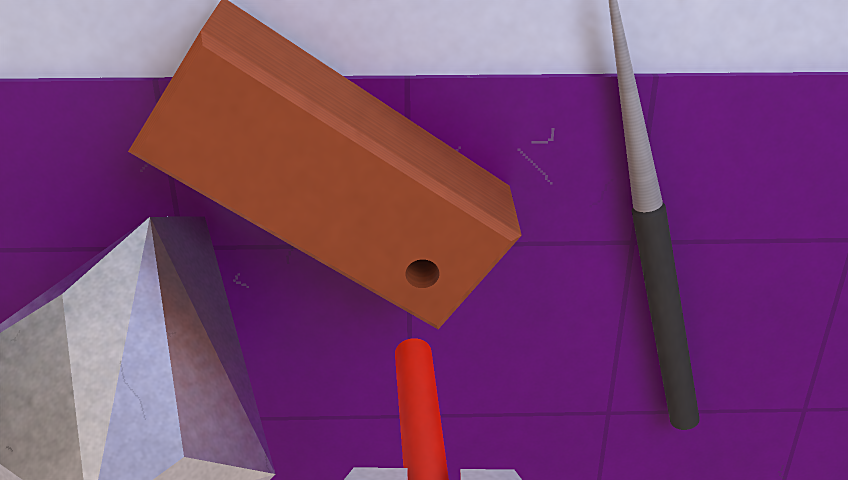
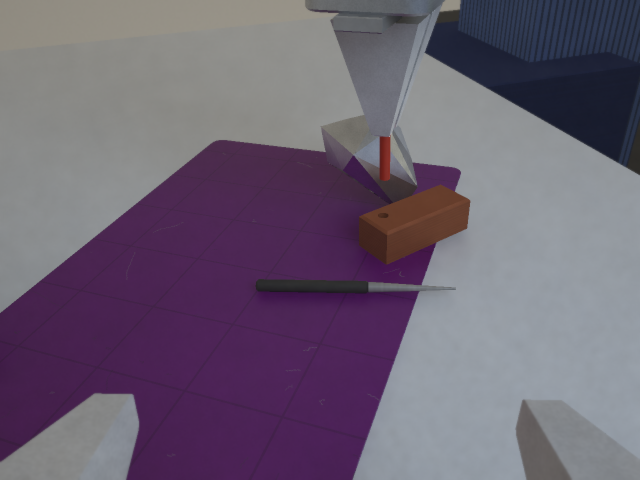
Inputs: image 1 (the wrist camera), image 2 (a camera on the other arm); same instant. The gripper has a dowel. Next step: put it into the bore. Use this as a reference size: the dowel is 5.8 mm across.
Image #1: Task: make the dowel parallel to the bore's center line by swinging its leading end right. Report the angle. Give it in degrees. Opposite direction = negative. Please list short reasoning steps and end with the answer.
Leading end at (413, 353)
20 mm back along its center line: (422, 443)
If it were straight, that would be at (415, 443)
The difference has a component of 7.5 px right
At about 7.32 px/mm, that's 7.5 / 7.32 = 1.0 mm
Its tail end leans asin(1.0 / 20) = 3° that way, so its leading end points left
Answer: 3
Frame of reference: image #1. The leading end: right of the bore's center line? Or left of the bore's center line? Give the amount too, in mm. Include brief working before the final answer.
Leading end at (413, 353), bore at (422, 273)
Gap along the axis ≈ 22.5 mm
Pushed straight in, it lands at (411, 275)
Its miss has a component of 11.0 px left
Scale that way ≈ 5.59 px/mm
Offset = 11.0 / 5.59 = 2.0 mm
Answer: 2.0 mm left
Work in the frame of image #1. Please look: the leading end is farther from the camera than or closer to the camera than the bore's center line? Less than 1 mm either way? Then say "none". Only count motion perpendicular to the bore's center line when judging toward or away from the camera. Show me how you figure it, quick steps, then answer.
Image #1: leading end at (413, 353), bore at (422, 273)
Image #2: leading end at (384, 178), bore at (383, 215)
Let g be the gap along the axis, d the offset away from image #1's camera, and s the offset to the right in image #1
s ≈ -2.0 mm
In image #1 it looks 12.3 mm out along the axis: 0.54 g + 0.84 d + 0.01 s = 12.3
In image #2 it looks 20.5 mm out along the axis: 0.86 g + 0.11 d - 0.49 s = 20.5
Solving: g = 22.7 mm, d = 0.1 mm
Answer: none
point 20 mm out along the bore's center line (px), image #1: (425, 341)
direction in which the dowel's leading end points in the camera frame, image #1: [-0.08, -0.51, 0.86]
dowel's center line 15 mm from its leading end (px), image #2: (384, 153)
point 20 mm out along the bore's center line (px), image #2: (384, 183)
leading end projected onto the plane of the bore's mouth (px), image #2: (383, 213)
